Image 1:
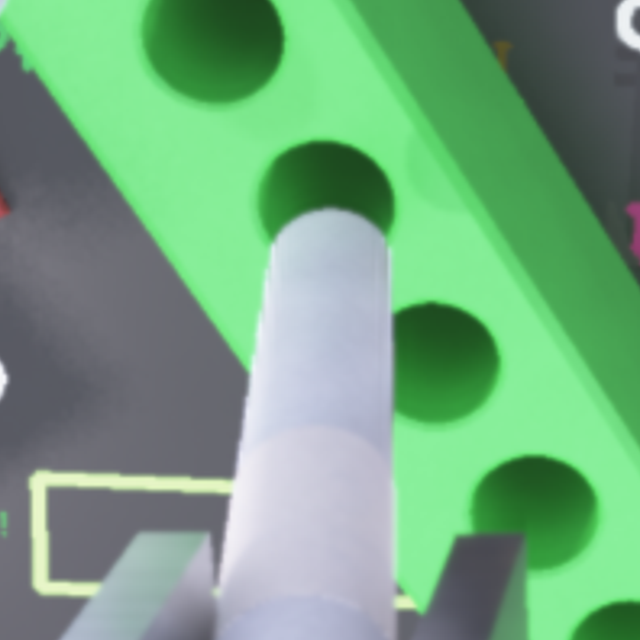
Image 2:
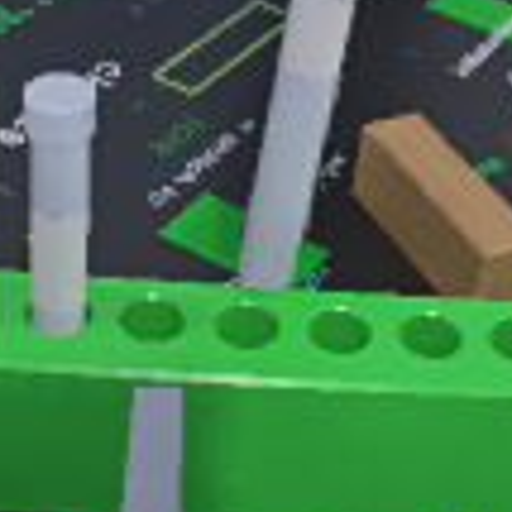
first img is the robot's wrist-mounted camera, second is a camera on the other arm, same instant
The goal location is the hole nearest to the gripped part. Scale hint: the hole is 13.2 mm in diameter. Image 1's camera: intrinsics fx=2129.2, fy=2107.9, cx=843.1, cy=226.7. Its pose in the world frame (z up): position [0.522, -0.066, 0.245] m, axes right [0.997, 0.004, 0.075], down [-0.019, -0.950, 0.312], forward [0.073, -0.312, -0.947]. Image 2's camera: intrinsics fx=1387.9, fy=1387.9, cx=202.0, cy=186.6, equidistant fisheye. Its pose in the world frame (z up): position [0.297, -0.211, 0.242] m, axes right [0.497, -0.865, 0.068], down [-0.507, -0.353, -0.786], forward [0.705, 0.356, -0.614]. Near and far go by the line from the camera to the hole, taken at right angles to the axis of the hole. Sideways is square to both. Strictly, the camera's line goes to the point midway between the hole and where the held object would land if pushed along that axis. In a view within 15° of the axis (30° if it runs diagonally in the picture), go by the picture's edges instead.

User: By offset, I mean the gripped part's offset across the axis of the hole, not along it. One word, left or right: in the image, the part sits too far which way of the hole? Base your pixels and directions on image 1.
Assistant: right

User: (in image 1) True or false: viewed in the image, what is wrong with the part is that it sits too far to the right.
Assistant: True
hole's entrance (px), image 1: (325, 206)
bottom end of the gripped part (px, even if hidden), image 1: (331, 263)
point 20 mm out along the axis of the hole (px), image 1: (290, 275)
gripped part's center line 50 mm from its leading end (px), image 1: (313, 509)
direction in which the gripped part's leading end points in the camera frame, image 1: [-0.20, -0.33, 0.92]
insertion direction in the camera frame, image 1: [-0.08, -0.31, 0.95]
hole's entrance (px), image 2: (246, 324)
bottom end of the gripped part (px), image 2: (264, 275)
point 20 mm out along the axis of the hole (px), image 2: (255, 250)
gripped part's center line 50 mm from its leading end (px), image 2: (311, 54)
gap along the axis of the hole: 12 mm
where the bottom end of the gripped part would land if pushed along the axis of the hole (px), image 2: (258, 320)
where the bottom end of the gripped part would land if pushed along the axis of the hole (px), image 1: (350, 221)
